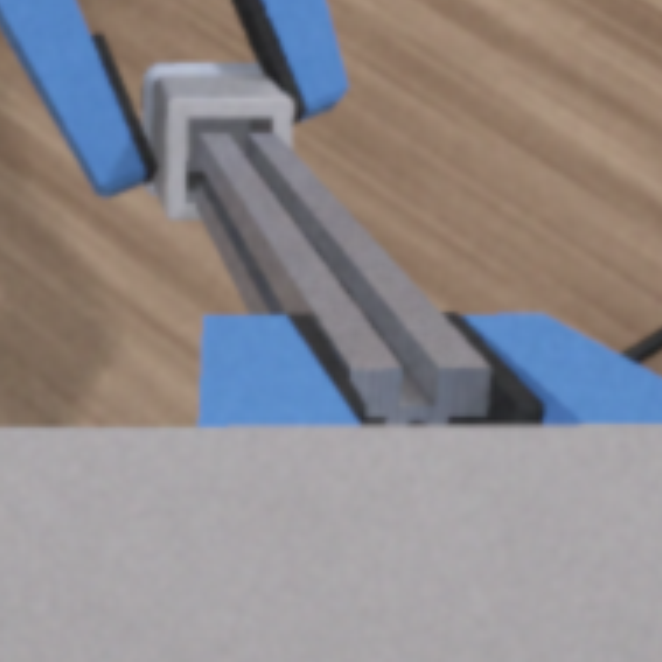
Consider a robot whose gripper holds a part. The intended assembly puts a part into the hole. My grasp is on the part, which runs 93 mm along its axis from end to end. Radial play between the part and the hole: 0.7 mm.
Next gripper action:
It's lined up and straight, so slide it straight in.
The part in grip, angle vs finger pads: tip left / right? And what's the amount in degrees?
0 deg
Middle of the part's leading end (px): (236, 171)
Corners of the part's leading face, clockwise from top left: (199, 132), (276, 132), (272, 208), (196, 208)
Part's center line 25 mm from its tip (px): (266, 215)
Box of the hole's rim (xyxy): [185, 117, 273, 202]
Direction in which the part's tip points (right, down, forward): [-0.01, -0.31, 0.95]
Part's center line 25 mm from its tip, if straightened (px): (266, 215)
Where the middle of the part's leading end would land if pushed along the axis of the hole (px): (229, 160)
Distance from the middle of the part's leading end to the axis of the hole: 0.0 mm
